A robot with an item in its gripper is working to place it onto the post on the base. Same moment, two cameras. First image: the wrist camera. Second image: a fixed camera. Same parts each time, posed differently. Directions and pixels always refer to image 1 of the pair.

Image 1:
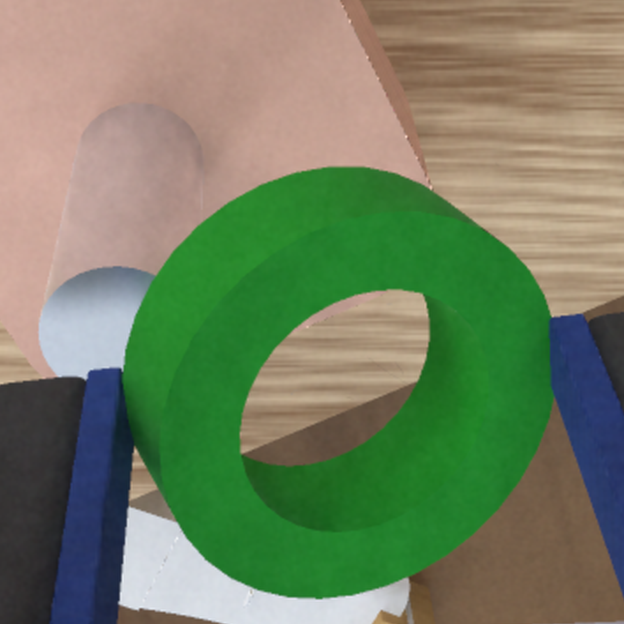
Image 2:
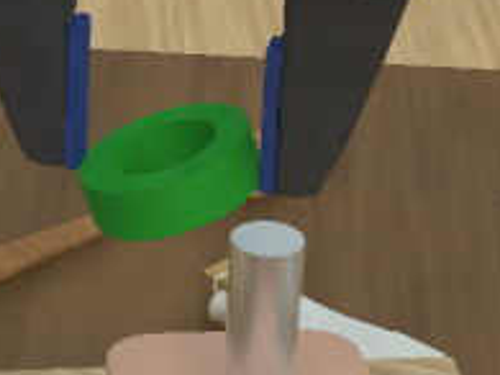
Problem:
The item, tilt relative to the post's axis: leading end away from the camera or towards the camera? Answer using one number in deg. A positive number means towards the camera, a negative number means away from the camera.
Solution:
-6
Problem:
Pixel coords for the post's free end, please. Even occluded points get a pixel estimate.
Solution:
(118, 335)

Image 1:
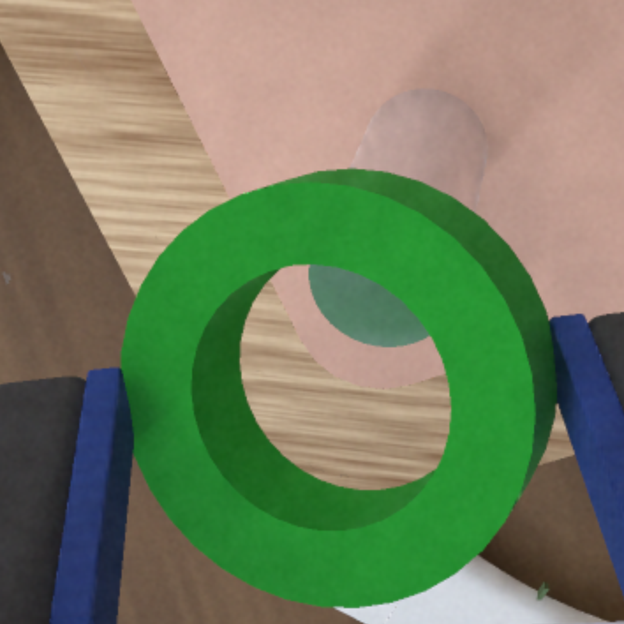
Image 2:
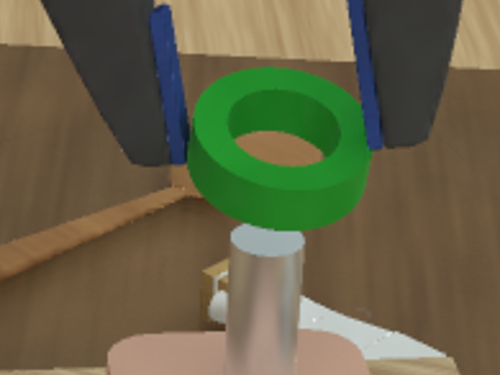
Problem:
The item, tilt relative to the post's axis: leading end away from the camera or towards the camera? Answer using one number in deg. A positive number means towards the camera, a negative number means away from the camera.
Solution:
-11
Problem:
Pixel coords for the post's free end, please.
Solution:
(383, 279)

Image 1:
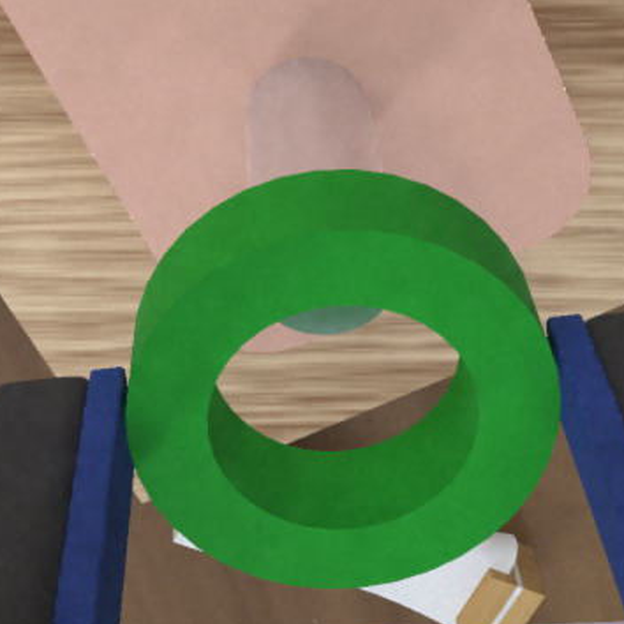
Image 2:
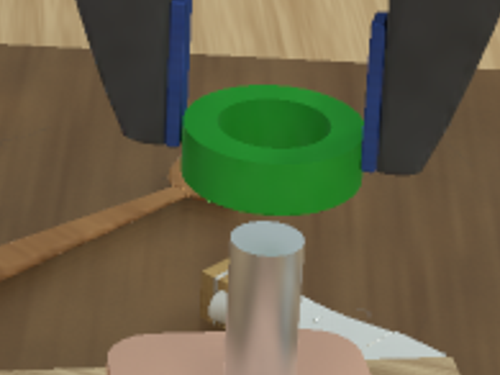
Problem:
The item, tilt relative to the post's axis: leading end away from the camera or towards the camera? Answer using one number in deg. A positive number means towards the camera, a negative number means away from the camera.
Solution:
0
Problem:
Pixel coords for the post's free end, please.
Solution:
(325, 270)
